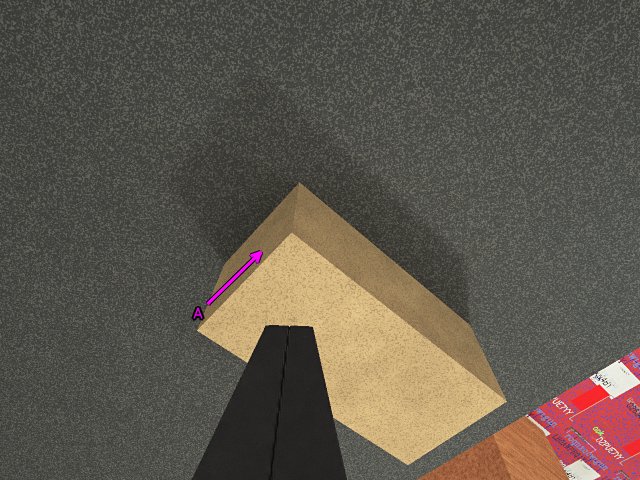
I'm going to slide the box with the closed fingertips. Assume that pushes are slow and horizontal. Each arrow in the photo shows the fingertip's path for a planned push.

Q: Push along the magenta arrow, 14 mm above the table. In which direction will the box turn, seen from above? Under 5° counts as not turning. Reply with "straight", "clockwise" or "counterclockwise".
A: clockwise
